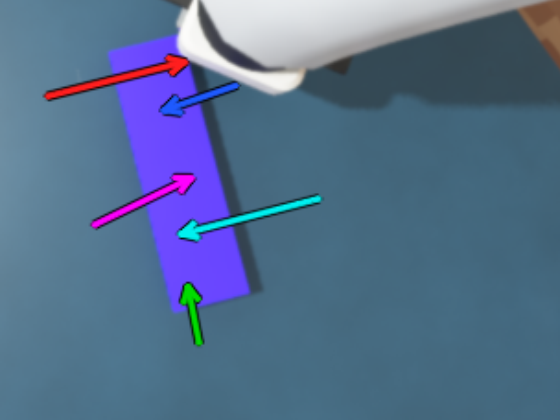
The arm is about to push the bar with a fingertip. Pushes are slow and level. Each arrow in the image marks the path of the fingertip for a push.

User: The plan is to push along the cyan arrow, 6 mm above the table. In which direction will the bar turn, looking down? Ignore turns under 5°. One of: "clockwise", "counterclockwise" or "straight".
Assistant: clockwise
